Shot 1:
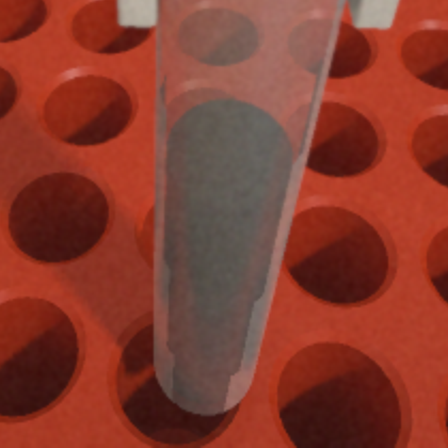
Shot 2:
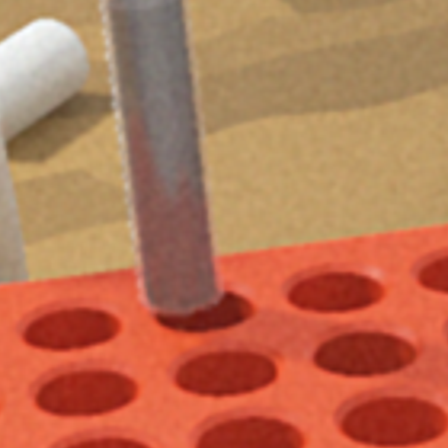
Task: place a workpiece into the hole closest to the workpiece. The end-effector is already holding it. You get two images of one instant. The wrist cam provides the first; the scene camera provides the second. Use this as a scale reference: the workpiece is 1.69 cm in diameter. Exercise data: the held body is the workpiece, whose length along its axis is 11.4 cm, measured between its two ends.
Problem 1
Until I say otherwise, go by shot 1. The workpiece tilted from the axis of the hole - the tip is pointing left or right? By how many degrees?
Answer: Left, 1°
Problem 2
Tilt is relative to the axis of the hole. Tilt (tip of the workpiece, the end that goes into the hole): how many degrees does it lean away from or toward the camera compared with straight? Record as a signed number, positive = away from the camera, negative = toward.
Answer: 4°
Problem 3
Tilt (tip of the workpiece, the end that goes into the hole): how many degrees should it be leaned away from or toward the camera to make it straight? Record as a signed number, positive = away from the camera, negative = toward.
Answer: -4°
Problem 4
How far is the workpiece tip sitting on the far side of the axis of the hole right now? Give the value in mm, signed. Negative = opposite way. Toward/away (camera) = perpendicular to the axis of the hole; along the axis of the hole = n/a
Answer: 1.4
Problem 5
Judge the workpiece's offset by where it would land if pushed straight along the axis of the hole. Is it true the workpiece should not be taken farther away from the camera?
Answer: Yes
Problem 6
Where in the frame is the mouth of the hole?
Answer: (175, 374)
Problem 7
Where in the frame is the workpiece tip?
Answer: (203, 360)
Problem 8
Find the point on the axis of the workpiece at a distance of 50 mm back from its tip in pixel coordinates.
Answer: (222, 210)
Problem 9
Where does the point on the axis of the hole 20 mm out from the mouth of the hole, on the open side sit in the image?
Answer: (176, 316)
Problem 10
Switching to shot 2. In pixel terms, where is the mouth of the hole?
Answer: (204, 305)
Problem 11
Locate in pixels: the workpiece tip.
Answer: (182, 300)
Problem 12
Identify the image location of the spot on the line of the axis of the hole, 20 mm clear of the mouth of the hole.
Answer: (196, 216)
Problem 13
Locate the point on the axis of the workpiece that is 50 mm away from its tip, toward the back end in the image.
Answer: (152, 63)
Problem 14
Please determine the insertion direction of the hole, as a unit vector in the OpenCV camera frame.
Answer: [0.08, 0.89, 0.44]
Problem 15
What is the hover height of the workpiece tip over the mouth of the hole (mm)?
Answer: 2.8 mm
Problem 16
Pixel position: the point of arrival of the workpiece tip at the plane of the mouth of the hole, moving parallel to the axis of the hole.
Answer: (183, 312)
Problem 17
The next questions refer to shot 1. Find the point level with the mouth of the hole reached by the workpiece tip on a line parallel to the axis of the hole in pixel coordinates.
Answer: (203, 367)
